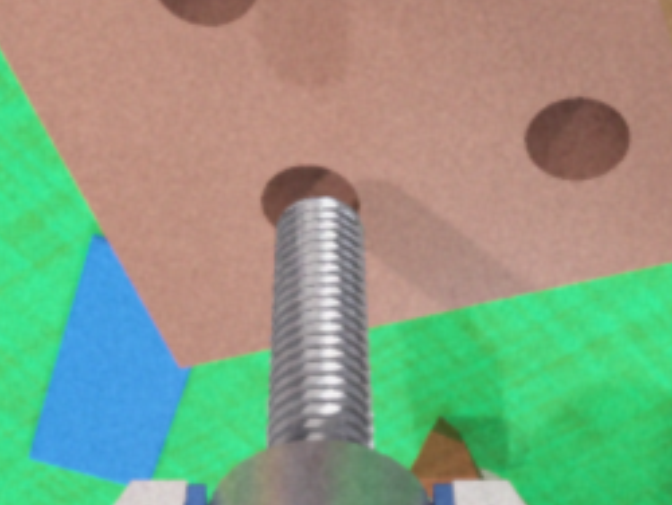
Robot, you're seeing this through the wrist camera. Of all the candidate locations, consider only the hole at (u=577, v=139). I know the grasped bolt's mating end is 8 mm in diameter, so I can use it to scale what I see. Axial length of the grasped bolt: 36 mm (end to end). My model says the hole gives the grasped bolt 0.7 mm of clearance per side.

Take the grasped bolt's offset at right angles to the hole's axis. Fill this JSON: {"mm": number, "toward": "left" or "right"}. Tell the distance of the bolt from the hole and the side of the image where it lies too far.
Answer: {"mm": 22.9, "toward": "left"}
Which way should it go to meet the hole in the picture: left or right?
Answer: Right
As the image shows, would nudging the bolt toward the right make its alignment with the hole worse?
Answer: No
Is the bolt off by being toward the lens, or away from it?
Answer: Away from the lens, 3.8 mm.
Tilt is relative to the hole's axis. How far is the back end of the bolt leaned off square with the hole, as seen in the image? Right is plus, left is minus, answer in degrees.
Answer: 4.4°
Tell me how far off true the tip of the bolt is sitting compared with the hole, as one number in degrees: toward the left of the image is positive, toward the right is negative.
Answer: 4.4°
